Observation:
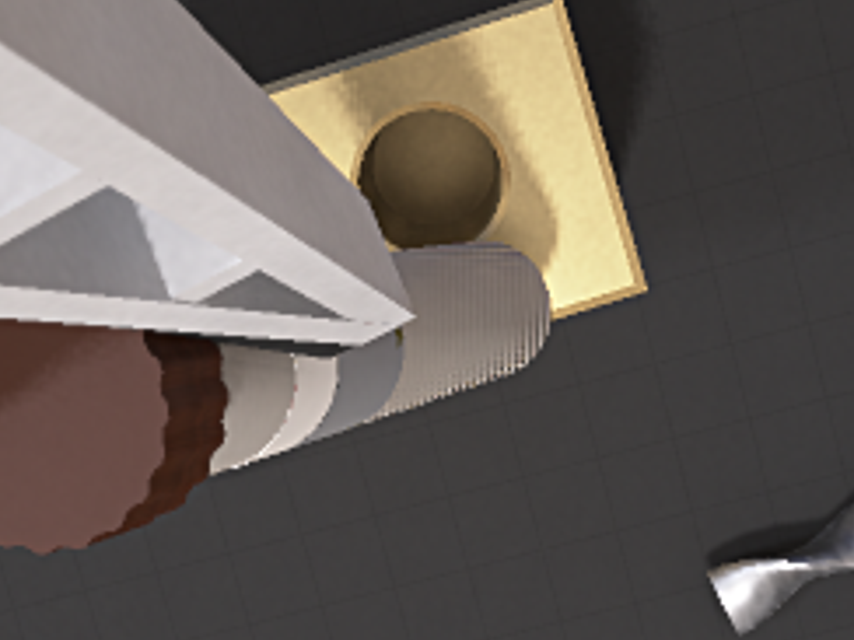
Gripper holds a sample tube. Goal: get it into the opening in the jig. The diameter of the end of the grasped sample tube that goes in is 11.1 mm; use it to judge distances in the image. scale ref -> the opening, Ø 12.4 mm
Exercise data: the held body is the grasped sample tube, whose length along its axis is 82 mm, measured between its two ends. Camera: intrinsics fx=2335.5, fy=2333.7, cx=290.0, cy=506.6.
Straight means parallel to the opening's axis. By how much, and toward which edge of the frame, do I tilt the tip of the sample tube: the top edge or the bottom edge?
2° toward the top edge

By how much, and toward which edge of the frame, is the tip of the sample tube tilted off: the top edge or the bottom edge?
2° toward the bottom edge

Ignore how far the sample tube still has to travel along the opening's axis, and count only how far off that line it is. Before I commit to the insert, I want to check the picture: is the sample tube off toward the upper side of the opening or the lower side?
It's off toward the lower side in the picture.

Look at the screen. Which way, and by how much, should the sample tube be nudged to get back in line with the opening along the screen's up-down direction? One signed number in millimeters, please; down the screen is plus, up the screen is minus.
-9.4 mm

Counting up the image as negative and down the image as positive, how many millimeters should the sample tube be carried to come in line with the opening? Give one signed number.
-9.4 mm

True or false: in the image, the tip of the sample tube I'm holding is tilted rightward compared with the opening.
True

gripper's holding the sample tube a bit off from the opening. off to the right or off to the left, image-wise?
to the right

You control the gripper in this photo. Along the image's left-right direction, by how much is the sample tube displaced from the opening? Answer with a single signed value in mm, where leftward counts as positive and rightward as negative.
-4.8 mm
